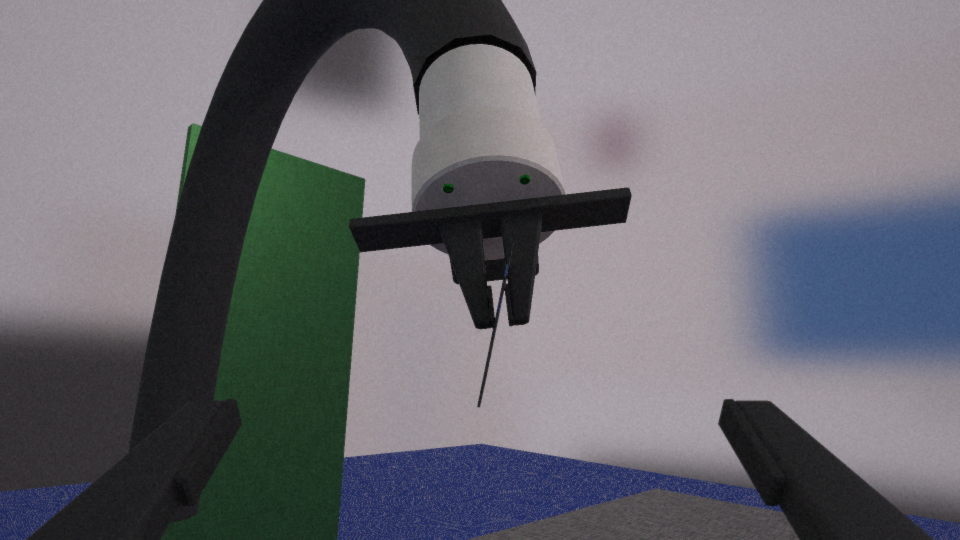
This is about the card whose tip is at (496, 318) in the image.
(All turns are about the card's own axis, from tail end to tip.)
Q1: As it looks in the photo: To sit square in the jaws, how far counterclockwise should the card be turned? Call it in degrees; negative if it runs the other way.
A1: 18

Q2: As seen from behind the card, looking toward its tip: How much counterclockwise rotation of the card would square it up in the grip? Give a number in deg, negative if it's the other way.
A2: -18

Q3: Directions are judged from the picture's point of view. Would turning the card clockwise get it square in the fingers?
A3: No
